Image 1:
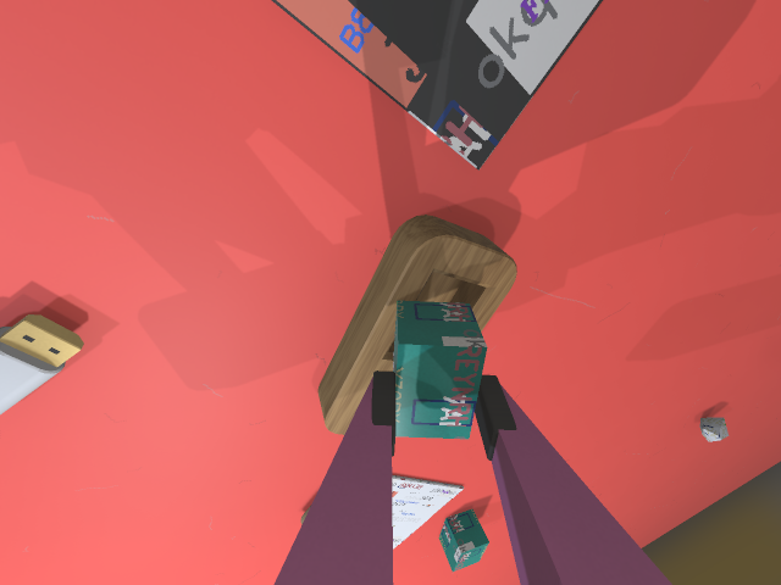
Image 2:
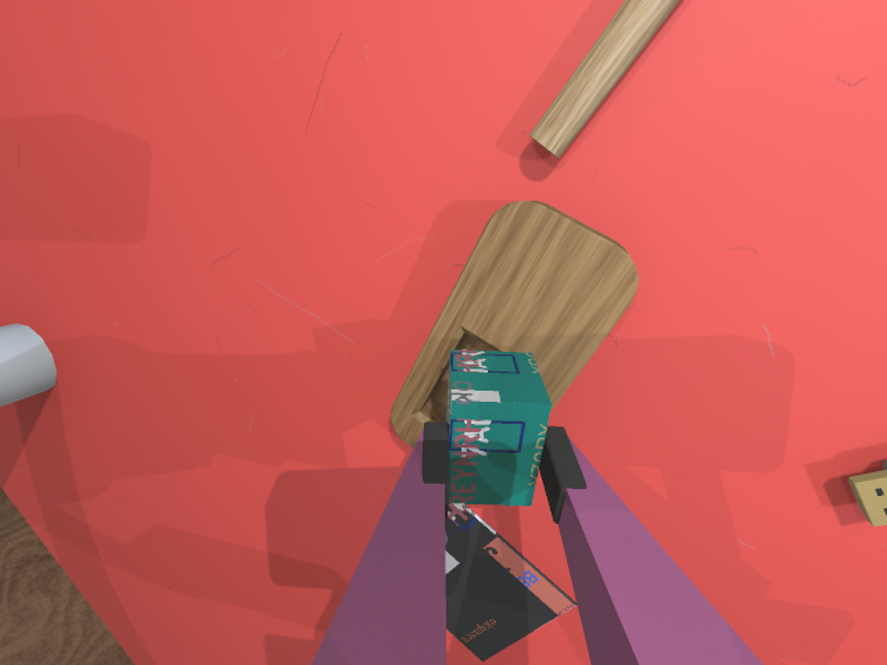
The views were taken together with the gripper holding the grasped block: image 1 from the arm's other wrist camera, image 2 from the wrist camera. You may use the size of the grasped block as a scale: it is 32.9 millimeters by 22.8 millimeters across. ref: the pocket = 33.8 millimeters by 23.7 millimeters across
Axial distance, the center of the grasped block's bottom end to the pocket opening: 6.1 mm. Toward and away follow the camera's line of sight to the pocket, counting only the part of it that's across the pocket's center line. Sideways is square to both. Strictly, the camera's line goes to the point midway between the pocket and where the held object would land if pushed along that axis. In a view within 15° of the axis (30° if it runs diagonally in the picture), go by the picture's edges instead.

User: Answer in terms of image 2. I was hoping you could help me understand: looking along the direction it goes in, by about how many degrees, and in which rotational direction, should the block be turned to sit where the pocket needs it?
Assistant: 23° clockwise
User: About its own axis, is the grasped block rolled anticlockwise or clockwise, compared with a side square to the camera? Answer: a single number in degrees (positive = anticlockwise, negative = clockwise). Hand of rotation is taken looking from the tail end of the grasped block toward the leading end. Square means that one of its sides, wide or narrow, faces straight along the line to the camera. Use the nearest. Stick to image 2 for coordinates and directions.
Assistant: -12
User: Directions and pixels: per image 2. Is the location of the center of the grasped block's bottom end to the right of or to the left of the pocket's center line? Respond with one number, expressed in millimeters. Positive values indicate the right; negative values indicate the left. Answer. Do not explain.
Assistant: 4.6
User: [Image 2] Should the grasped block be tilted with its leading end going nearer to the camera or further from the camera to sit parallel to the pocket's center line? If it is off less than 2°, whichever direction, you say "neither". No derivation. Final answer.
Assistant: neither
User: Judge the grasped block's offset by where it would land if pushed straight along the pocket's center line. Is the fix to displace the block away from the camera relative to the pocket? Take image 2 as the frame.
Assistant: Yes
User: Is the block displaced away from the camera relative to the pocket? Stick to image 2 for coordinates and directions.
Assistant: No
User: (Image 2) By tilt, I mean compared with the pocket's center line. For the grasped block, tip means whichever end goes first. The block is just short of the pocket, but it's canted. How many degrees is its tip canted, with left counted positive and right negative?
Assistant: +21°
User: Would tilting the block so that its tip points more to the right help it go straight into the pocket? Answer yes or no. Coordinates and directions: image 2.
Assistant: yes
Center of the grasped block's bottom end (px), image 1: [428, 345]
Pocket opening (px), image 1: [439, 323]
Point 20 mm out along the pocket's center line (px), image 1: [467, 363]
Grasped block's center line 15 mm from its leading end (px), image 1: [433, 374]
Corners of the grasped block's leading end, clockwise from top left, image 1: [396, 300], [469, 303], [456, 385], [391, 382]
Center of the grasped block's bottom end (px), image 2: [485, 399]
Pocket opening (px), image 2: [469, 396]
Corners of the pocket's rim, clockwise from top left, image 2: [462, 334], [530, 375], [477, 453], [417, 414]
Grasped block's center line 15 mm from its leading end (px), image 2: [490, 433]
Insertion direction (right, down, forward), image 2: [0.33, -0.29, 0.90]
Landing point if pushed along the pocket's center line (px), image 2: [490, 391]
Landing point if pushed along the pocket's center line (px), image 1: [421, 333]
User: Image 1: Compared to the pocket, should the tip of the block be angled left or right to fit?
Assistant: Left.
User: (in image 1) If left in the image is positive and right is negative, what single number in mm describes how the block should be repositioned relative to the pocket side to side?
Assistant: -7.1 mm
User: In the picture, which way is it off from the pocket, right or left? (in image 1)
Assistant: left
